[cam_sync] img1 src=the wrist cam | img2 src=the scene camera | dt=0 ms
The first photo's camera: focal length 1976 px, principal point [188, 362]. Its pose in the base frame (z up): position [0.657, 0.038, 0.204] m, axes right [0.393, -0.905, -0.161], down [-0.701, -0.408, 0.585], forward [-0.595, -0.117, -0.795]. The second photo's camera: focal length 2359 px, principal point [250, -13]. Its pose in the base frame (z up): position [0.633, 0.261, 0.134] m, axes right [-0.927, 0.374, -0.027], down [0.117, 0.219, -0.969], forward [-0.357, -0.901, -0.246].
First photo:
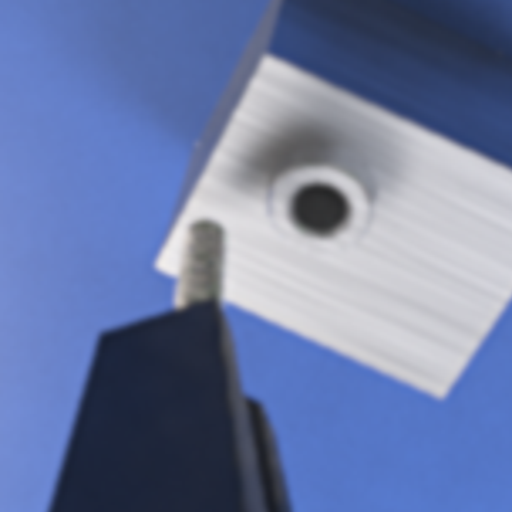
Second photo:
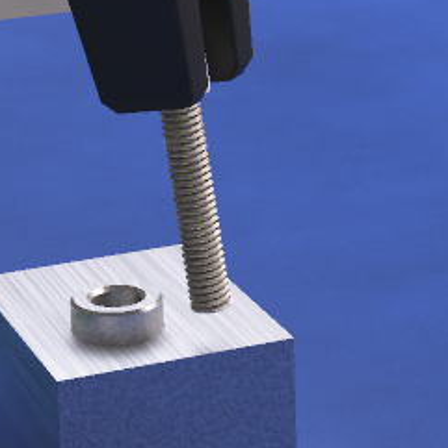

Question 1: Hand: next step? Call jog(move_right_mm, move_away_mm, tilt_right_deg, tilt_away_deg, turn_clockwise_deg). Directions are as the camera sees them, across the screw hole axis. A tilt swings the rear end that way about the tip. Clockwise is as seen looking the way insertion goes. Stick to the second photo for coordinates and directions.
jog(-11.2, 5.8, 7, -2, 0)
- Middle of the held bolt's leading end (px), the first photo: [205, 237]
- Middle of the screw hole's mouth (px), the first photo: [319, 210]
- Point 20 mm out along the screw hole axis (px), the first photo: [296, 320]
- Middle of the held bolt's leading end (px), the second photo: [211, 306]
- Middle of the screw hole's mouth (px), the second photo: [116, 295]
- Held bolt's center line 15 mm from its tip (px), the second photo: [192, 186]
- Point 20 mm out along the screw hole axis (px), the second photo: [109, 137]
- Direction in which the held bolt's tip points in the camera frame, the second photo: [0.15, 0.97, 0.21]
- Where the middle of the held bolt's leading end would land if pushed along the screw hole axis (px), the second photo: [211, 310]
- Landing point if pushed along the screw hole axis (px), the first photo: [206, 235]
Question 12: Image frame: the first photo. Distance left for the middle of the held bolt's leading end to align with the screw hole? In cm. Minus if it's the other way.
-1.09
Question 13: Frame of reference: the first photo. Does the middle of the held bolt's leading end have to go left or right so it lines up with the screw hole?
Right
